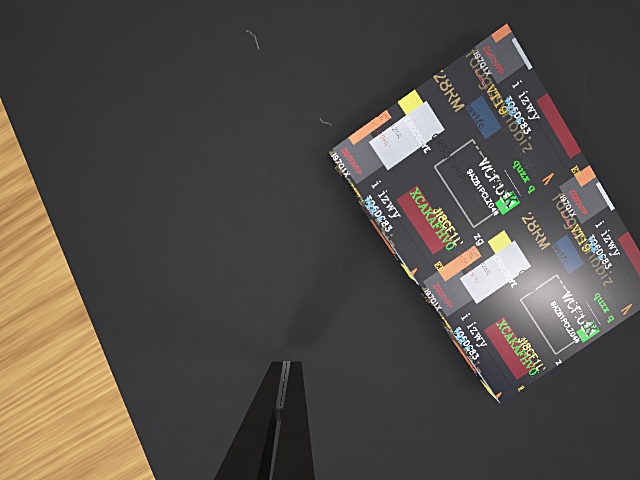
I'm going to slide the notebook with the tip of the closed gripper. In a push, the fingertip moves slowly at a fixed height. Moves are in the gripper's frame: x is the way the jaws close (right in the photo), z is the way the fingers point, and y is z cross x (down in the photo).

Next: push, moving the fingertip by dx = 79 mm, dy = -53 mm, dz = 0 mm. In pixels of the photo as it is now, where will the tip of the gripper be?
(465, 247)

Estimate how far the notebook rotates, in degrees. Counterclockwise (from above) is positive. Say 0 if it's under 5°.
0

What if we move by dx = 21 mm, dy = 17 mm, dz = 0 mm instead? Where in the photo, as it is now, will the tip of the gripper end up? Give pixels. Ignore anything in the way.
(333, 401)

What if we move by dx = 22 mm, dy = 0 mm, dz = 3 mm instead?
(335, 361)

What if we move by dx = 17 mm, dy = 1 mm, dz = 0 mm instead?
(325, 368)
